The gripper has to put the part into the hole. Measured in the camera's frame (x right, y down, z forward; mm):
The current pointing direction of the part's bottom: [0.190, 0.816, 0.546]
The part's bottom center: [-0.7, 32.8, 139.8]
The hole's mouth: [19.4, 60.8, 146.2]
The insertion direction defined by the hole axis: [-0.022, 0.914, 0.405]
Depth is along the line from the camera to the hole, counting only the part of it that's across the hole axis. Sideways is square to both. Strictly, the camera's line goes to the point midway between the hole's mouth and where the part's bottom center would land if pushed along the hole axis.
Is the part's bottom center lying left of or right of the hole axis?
Left

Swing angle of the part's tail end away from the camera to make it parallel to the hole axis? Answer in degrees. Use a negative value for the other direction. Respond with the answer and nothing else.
11

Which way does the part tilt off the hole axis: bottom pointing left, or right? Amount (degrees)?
Right, 11°

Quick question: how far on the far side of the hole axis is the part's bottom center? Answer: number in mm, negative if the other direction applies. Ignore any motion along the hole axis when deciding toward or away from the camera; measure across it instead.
3.4
